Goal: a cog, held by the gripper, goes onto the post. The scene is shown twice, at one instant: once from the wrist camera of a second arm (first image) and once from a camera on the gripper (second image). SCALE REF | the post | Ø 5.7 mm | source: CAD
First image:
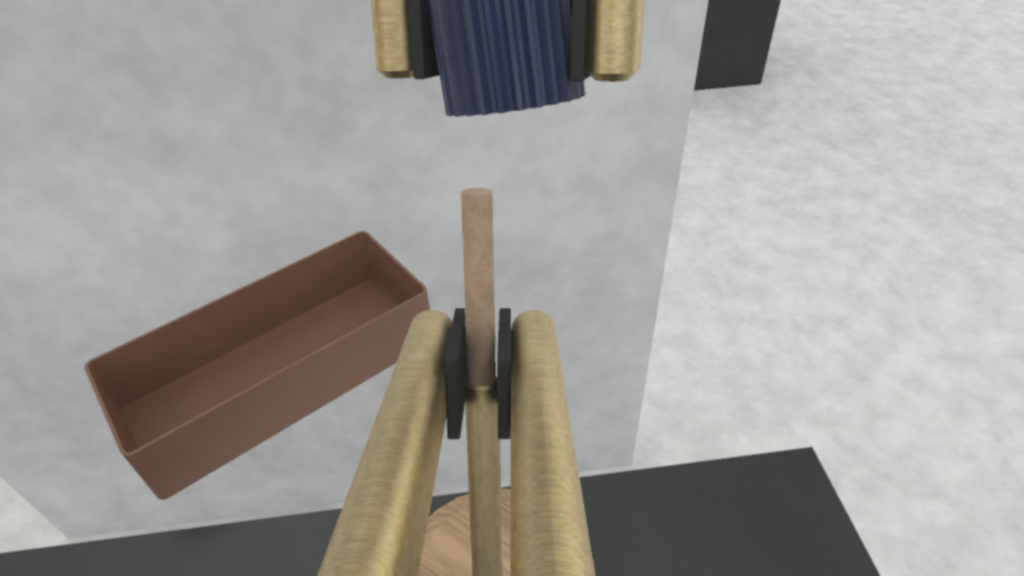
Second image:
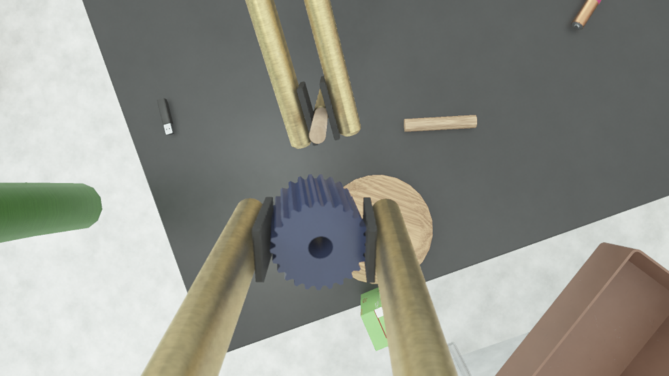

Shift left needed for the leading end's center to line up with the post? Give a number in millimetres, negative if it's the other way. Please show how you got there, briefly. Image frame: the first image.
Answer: Leading end at [515, 104], post at [476, 191]
Gap along the axis ≈ 12.3 mm
Pushed straight on, it lands at [515, 164]
Its miss has a component of 39.2 px right
Scale that way ≈ 5.14 px/mm
Offset = 39.2 / 5.14 = 7.6 mm
So: 7.6
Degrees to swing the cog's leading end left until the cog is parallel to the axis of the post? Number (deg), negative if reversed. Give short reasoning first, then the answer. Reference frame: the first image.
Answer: Leading end at [515, 104]
10 mm back along its center line: [508, 52]
If it were straight, that would be at [515, 52]
The difference has a component of 6.5 px left
At about 5.05 px/mm, that's 6.5 / 5.05 = 1.3 mm
Its back end leans asin(1.3 / 10) = 7° that way, so its leading end points right
So: 7
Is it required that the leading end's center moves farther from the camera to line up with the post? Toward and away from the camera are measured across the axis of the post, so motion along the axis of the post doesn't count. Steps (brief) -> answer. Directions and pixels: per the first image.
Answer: The first image: leading end at [515, 104], post at [476, 191]
The second image: leading end at [313, 214], post at [317, 135]
Let g be the gap along the axis, d the offset away from the first image's camera, and s the offset to the right in the first image
s ≈ 7.6 mm
In the first image it looks 17.4 mm out along the axis: 0.97 g + 0.24 d - 0.01 s = 17.4
In the second image it looks 26.1 mm out along the axis: 0.24 g + 0.86 d + 0.44 s = 26.1
Solving: g = 12.3 mm, d = 23.0 mm
So: no
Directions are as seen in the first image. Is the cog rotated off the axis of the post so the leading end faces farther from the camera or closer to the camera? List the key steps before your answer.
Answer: If it were straight, the cog would be seen about 83° from end-on
It's seen about 85° from end-on
Its back end leans 85 - 83 = 2° farther from the camera, so its leading end points closer to the camera
So: closer
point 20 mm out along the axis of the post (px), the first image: [473, 74]
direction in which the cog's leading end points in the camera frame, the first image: [0.14, 0.93, 0.35]
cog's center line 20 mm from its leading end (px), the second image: [319, 241]
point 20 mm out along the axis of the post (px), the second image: [314, 151]
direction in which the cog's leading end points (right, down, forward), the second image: [-0.13, -0.35, 0.93]
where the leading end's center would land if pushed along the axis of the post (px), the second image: [315, 200]
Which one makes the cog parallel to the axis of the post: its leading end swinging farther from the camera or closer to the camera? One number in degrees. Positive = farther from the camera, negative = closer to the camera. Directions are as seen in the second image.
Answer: -1
